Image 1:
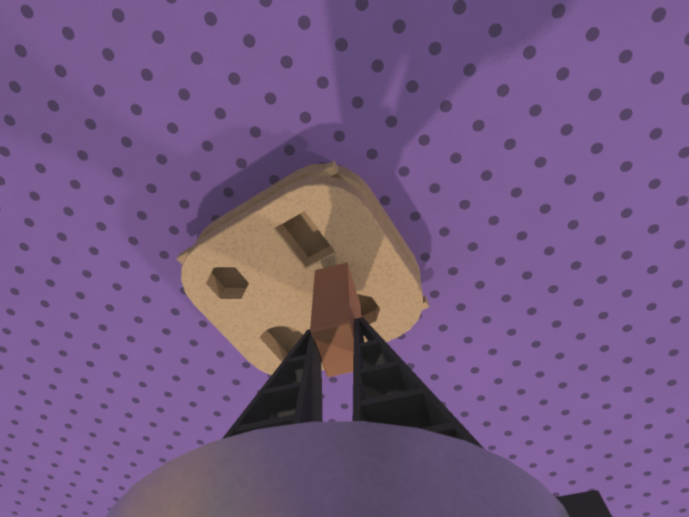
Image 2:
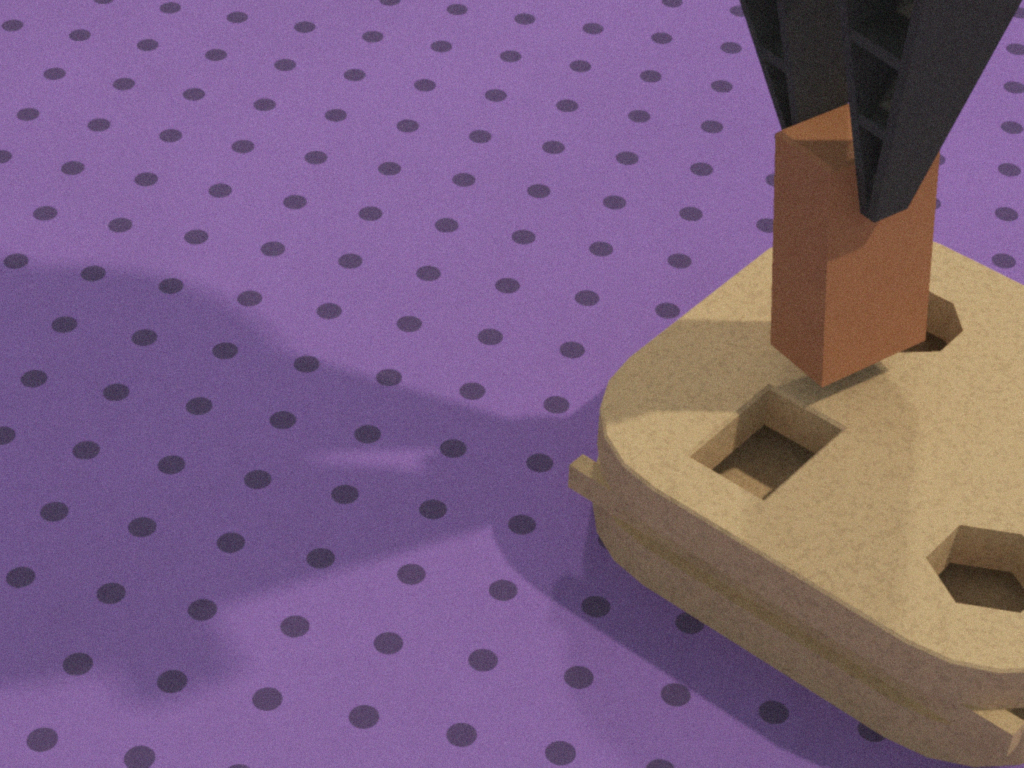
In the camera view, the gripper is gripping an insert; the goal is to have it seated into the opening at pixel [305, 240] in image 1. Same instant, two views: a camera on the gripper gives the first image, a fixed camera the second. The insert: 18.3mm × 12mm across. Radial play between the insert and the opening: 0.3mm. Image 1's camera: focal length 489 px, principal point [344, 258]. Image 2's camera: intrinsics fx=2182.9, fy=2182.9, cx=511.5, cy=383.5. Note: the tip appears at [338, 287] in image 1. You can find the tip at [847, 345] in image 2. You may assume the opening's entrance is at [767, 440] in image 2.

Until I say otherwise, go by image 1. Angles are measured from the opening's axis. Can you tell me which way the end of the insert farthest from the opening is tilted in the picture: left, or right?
Right
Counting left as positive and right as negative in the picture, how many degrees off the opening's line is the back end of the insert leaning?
-3°
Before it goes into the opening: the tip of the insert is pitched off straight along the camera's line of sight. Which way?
Away from the lens
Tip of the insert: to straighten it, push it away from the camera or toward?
Toward
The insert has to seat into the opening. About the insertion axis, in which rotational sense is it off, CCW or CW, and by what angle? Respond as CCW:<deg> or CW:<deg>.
CW:18
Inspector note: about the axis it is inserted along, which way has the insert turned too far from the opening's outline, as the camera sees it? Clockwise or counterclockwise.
clockwise
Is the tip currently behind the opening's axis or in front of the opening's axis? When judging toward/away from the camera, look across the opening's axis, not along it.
behind
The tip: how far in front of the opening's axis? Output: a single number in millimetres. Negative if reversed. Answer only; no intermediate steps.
-14
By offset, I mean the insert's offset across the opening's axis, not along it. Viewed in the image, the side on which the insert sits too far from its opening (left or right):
Right
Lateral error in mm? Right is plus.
14 mm
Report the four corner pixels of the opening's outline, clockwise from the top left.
[274, 228], [304, 211], [334, 252], [306, 267]
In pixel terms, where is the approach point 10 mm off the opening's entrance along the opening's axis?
[301, 255]
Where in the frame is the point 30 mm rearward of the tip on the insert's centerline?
[338, 337]
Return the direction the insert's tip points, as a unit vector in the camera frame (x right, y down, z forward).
[-0.01, -0.46, 0.89]
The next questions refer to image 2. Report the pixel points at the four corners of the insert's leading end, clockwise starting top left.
[775, 347], [871, 305], [919, 342], [822, 387]
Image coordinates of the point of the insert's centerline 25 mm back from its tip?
[854, 200]
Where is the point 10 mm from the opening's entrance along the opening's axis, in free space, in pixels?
[775, 386]
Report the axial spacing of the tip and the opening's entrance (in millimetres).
4 mm
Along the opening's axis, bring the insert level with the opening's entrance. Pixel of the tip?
[843, 366]
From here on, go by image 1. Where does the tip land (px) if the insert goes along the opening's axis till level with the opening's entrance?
[338, 280]
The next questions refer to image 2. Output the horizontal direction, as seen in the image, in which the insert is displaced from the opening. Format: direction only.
right
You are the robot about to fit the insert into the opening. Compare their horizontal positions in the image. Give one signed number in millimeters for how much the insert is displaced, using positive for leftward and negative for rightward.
-9 mm
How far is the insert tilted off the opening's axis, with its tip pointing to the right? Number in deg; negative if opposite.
6
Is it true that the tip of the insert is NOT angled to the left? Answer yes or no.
yes
